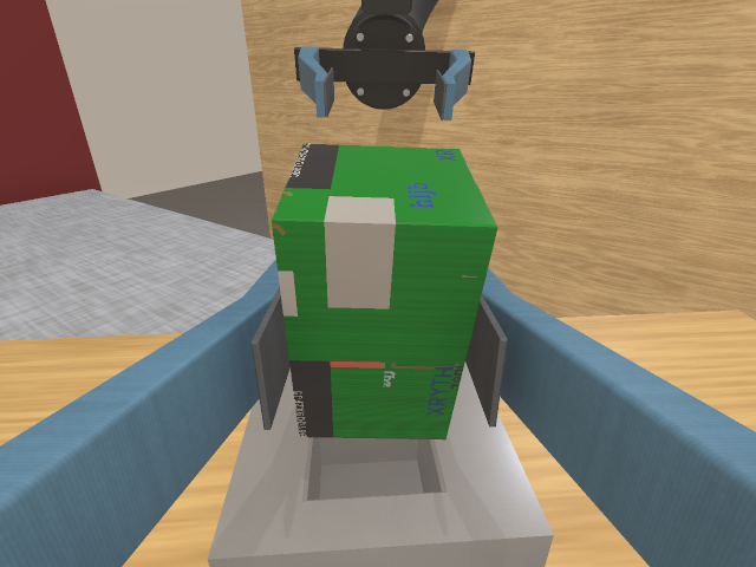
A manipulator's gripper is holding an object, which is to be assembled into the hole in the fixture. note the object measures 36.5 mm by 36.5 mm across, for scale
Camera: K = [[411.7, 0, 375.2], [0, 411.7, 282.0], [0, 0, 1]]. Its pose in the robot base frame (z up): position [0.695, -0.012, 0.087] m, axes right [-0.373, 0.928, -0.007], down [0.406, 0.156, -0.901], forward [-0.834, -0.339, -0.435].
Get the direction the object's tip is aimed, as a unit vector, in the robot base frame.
[-0.16, -0.11, -0.98]
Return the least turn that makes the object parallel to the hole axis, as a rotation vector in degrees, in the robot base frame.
[7, -9, 0]
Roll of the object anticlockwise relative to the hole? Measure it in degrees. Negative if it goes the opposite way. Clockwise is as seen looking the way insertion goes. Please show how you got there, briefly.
Across its tip, its midline runs from [308, 379] to [436, 382]
Matched to the hole, that would run from [308, 382] to [436, 379]
So it's rolled about 3° clockwise
Answer: -3
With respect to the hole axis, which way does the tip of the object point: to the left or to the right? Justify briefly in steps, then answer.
Tip at [373, 381]
50 mm back along its center line: [380, 225]
If it were straight, that would be at [370, 208]
The difference has a component of 9.2 px to the right
At about 4.52 px/mm, that's 9.2 / 4.52 = 2.0 mm
Its top leans asin(2.0 / 50) = 2° that way, so its tip points to the left
Answer: left
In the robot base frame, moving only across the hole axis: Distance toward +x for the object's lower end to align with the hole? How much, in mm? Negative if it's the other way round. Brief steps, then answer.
Move to the right ≈ -0.7 mm, along [-0.39, 0.92, 0.00]
Move away from the viewer ≈ 2.0 mm, along [-0.92, -0.39, 0.00]
x: -0.7 × -0.39 + 2.0 × -0.92 = -1.6 mm
Answer: -1.6
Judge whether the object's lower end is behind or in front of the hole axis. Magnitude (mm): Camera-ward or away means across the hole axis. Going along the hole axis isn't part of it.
in front, 2.0 mm
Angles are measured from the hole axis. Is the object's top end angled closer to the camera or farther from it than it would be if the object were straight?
It's angled closer to the camera.
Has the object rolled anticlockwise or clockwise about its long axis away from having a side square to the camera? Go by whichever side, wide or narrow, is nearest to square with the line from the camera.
anticlockwise
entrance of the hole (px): [371, 440]
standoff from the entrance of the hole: 25.0 mm
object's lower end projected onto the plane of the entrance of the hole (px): [373, 445]
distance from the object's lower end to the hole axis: 2.1 mm
